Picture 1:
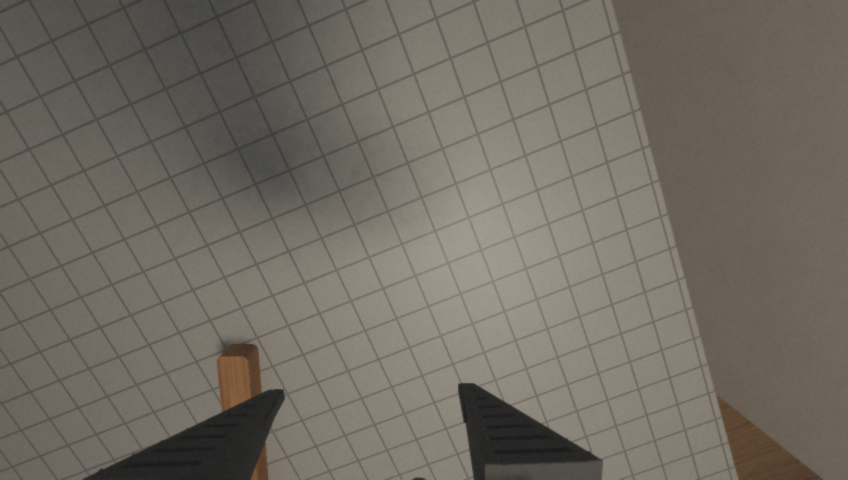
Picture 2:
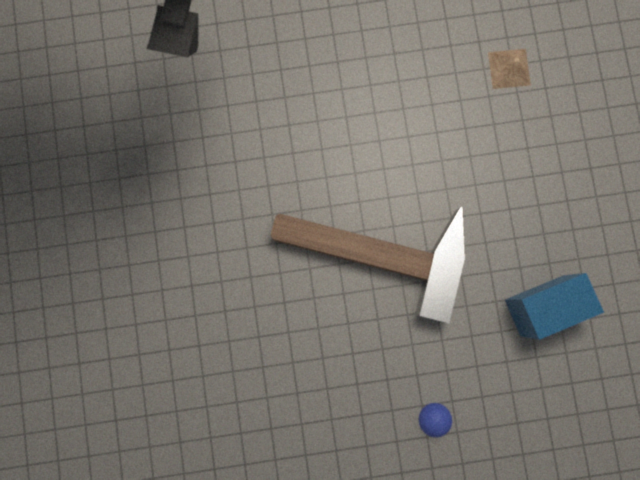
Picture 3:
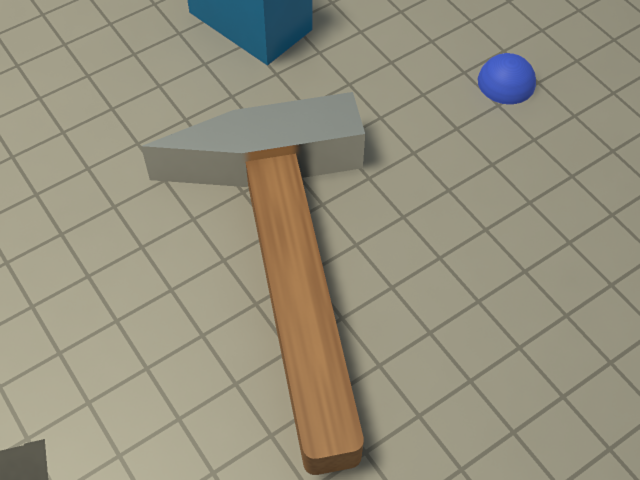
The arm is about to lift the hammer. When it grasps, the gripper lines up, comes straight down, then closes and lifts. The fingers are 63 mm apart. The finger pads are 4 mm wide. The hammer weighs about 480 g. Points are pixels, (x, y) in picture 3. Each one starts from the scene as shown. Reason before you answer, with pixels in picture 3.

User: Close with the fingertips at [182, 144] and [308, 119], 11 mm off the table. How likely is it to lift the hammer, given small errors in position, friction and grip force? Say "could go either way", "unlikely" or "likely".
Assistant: Way in: a finger hits the hammer at [310, 98].
Answer: unlikely

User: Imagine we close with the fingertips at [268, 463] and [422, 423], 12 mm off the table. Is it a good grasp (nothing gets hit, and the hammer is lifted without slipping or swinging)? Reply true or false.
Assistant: Way in: clear.
The fingers overlap it by 8 mm from their tips.
Width at the pads: 23 mm
Once gripped, the pads press on it head-on.
Weight: about 480 g
Center of mass: [276, 155], 145 mm horizontally from the middle of where it's gripped
That's more twist than the pads can resist.
Answer: false
